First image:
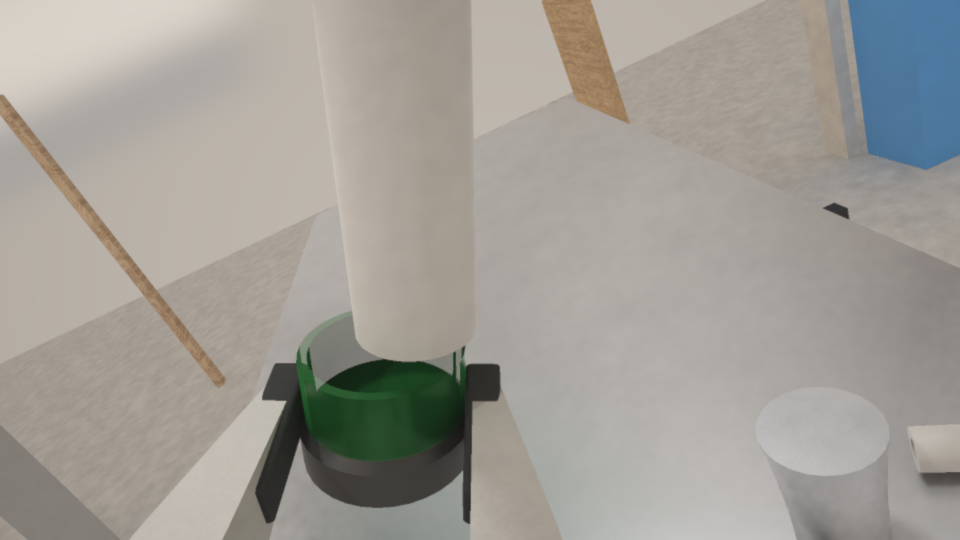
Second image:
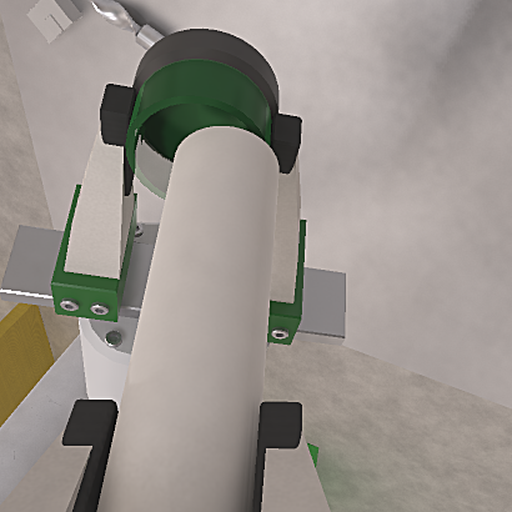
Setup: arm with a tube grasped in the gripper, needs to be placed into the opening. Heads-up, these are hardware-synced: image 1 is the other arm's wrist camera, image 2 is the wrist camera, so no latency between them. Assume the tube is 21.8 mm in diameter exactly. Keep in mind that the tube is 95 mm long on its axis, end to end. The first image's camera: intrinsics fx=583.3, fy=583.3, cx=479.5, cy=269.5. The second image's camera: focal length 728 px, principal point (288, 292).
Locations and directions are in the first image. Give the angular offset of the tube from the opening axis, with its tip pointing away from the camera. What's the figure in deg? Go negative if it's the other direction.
0
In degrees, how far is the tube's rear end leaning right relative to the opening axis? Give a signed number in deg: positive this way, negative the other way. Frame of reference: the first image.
-1
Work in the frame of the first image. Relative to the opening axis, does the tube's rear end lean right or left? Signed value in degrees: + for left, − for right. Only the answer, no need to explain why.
1
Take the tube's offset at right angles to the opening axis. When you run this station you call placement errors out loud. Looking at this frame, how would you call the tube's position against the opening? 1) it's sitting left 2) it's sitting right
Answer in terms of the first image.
2
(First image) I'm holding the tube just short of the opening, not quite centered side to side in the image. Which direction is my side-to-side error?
Rightward.
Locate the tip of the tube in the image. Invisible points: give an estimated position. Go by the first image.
(416, 325)
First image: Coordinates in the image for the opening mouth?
(382, 346)
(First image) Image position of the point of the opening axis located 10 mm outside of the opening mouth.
(378, 298)
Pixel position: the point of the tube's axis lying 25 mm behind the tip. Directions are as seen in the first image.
(406, 193)
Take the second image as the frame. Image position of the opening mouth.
(197, 156)
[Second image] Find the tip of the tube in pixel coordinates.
(226, 169)
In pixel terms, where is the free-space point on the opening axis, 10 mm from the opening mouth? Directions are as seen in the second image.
(192, 188)
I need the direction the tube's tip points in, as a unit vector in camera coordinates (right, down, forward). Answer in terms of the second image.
[0.04, -0.76, 0.65]
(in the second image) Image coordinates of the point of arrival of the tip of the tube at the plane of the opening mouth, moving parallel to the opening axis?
(228, 157)
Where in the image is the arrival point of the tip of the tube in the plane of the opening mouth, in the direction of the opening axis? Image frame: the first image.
(417, 343)
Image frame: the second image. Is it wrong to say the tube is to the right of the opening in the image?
No
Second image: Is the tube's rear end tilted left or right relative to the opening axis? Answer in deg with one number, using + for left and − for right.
1
